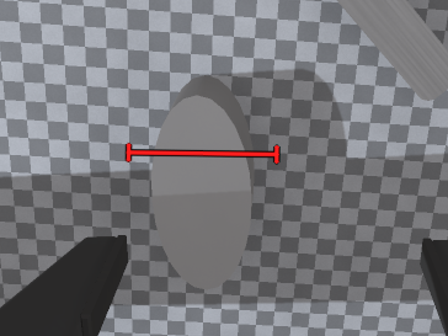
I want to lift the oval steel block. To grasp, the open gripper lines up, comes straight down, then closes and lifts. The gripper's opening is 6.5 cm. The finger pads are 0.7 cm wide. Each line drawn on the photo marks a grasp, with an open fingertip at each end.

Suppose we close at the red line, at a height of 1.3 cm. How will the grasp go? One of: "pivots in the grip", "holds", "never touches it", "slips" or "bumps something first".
holds
